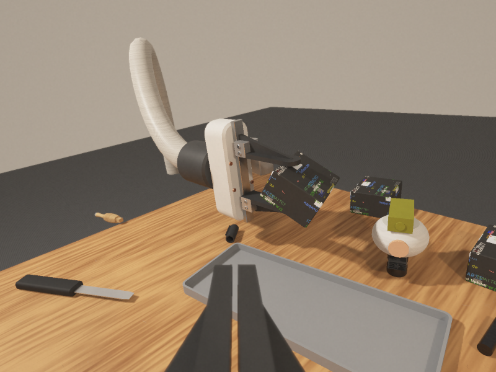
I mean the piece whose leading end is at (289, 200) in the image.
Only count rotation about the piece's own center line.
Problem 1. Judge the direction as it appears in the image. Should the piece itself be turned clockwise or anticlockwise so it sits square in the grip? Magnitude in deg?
Anticlockwise, 31.4°
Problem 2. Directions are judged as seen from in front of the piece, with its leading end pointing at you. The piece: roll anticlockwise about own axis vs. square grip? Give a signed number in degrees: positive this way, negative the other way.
-31.4
